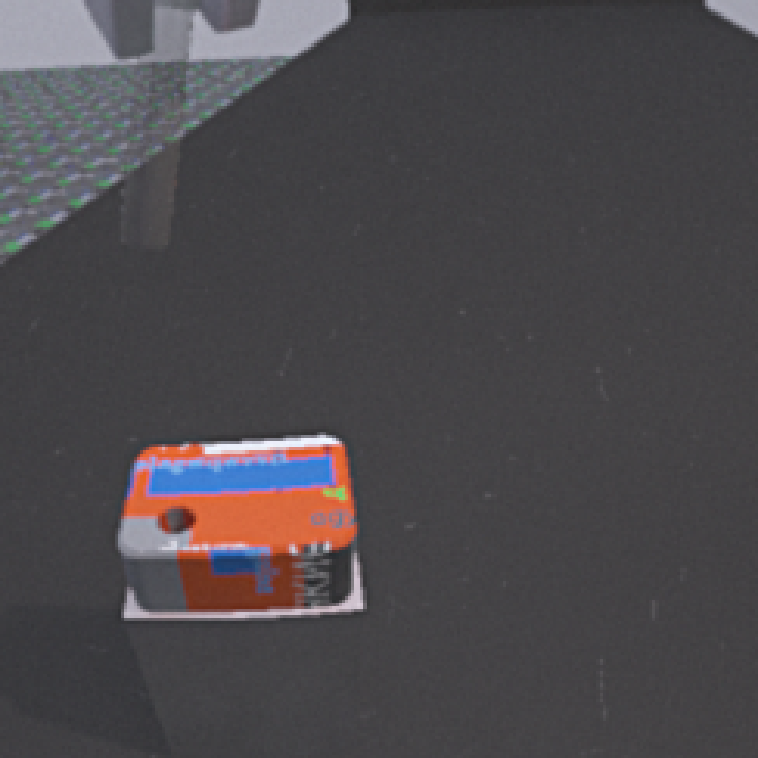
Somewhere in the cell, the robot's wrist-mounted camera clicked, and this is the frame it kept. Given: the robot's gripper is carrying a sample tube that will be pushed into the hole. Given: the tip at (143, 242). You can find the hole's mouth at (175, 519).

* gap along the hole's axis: 75.0 mm
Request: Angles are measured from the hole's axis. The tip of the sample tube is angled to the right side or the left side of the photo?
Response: It is angled to the left side.
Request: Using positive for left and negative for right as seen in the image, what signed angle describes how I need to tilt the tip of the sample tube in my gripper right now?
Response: -14°
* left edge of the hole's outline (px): (156, 522)
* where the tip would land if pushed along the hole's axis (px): (197, 544)
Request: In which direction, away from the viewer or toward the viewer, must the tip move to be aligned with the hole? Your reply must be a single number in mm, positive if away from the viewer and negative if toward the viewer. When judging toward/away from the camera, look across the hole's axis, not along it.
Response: 9.2
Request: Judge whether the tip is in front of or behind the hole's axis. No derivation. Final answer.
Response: in front
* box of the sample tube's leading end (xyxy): [121, 234, 165, 250]
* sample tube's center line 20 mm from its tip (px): (155, 124)
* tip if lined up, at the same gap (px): (119, 225)
